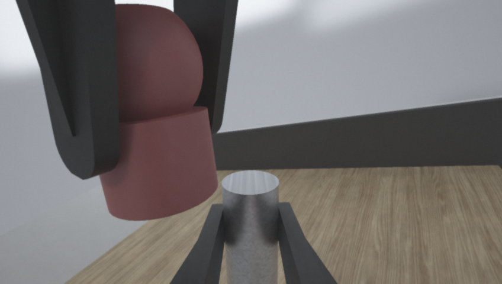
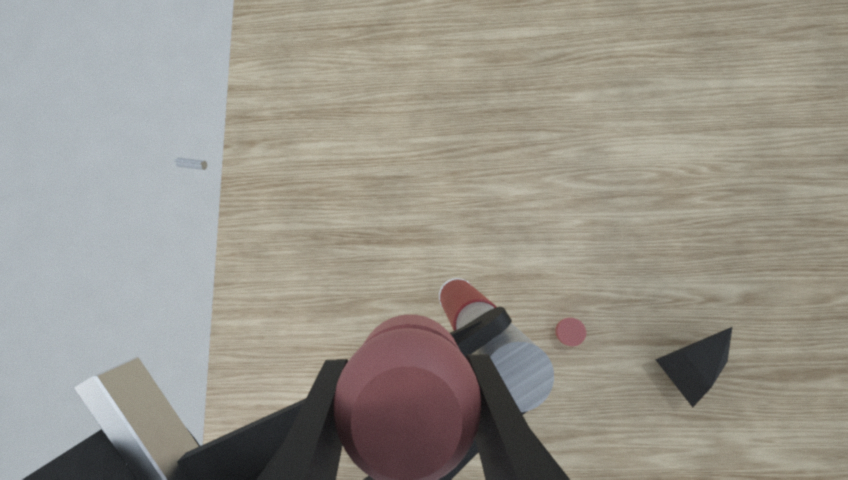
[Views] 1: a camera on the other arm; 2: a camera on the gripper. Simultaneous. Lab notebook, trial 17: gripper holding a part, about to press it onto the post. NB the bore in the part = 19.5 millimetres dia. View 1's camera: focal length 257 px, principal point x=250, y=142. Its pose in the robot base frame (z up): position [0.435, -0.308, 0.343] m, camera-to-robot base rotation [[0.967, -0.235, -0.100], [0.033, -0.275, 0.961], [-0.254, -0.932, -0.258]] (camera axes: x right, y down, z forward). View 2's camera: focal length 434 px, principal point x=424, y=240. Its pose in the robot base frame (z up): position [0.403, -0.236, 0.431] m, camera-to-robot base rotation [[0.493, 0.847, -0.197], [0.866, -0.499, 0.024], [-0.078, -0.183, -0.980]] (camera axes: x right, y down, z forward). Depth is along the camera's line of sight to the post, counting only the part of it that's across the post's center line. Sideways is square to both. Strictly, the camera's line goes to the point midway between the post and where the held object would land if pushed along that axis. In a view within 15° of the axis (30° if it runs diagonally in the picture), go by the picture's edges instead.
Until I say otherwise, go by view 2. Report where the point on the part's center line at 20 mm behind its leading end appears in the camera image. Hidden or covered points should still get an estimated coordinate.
x=408, y=388
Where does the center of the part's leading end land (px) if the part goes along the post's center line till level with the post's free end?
x=409, y=357
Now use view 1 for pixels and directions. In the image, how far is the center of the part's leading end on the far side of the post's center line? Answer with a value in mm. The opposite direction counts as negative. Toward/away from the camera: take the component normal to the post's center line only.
-18.2
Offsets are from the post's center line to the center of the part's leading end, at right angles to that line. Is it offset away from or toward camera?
Toward
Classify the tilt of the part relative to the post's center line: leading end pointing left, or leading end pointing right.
Right
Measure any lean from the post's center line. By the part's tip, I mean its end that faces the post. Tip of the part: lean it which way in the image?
Left
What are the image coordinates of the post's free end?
x=250, y=181
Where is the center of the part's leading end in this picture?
x=166, y=192
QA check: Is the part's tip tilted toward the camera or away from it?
The tip is tilted 2° toward the camera.
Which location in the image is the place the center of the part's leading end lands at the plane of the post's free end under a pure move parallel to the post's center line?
x=169, y=219
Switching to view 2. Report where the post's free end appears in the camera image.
x=519, y=377
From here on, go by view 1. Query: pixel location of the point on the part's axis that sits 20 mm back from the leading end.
x=150, y=111
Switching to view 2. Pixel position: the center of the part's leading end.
x=409, y=365
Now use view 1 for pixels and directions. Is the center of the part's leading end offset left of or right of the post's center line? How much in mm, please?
Left, 23.4 mm
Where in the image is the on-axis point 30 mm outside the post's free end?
x=248, y=89
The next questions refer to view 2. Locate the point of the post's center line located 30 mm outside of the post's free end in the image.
x=558, y=428
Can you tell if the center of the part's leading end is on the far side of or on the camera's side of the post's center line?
Camera's side
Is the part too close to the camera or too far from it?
Too close
